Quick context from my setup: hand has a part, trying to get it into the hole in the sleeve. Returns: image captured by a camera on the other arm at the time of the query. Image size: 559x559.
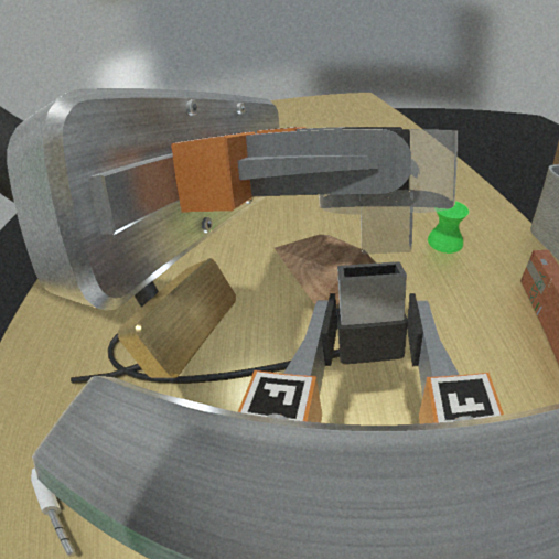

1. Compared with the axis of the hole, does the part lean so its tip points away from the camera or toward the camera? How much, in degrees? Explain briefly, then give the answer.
If it were straight, the part would be seen about 66° from end-on
It's seen about 67° from end-on
Its back end leans 67 - 66 = 1° away from the camera, so its tip points toward the camera
Final answer: 1° toward
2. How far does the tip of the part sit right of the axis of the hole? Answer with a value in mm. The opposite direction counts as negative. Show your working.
Tip at x=386, y=250, hole at x=371, y=270
Gap along the axis ≈ 7.8 mm
Pushed straight in, it lands at x=385, y=270
Its miss has a component of 14.7 px right
Scale that way ≈ 2.74 px/mm
Offset = 14.7 / 2.74 = 5.4 mm
Final answer: 5.4
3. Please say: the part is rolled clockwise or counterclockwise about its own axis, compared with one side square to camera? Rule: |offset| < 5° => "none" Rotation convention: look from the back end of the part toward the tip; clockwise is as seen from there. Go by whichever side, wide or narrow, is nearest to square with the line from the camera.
Counterclockwise
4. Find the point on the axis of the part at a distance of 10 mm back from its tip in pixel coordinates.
x=386, y=223
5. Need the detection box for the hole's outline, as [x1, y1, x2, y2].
[343, 264, 400, 277]
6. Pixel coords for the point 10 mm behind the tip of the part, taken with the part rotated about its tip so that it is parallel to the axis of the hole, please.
x=386, y=223
